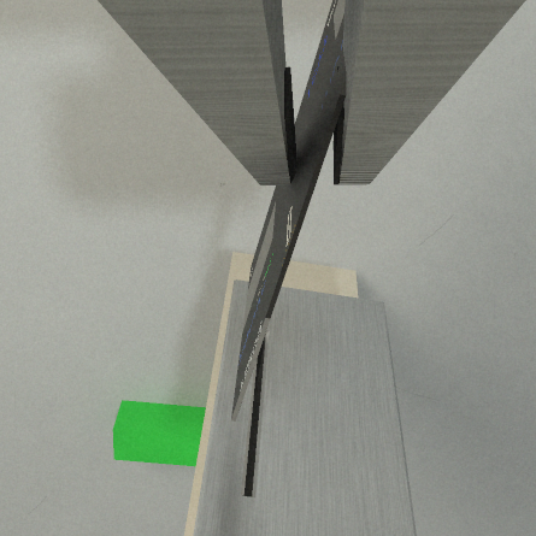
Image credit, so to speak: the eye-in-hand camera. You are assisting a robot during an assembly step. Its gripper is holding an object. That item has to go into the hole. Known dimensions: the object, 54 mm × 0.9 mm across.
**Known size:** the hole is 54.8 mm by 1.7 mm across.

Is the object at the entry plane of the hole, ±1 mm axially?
no
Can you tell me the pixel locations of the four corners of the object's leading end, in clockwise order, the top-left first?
(250,269), (253,270), (235,417), (231,416)
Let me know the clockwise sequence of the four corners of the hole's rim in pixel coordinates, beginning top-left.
(260,332), (266,333), (252,491), (244,490)
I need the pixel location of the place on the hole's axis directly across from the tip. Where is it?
(270,332)
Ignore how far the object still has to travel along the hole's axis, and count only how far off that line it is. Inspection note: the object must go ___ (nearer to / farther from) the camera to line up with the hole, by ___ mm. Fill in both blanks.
Farther from, 2 mm
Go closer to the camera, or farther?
Farther.
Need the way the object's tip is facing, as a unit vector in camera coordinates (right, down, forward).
[-0.28, 0.81, 0.52]
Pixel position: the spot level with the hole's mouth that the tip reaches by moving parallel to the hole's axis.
(232,404)
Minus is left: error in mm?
-6 mm
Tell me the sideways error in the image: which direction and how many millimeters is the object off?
Left, 6 mm
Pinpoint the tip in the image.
(244,334)
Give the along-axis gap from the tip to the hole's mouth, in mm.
21 mm
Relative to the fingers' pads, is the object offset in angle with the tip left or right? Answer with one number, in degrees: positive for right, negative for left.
-17
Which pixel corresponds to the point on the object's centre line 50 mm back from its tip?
(310,127)
